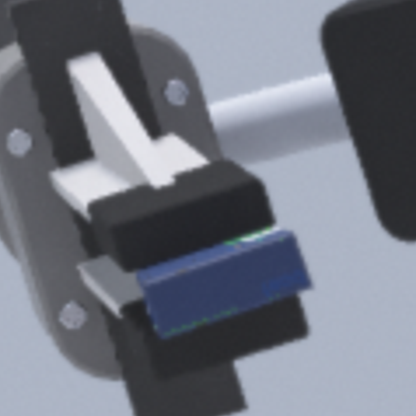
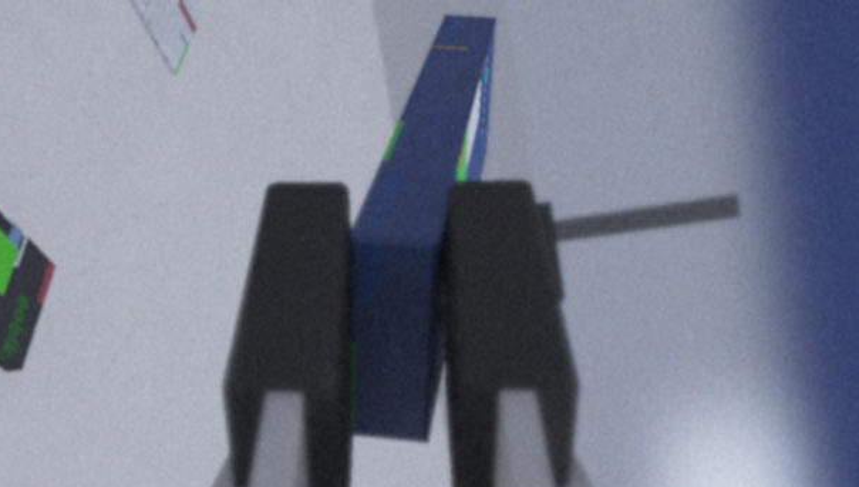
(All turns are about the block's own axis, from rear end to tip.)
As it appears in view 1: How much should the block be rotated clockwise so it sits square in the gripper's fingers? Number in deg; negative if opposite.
2
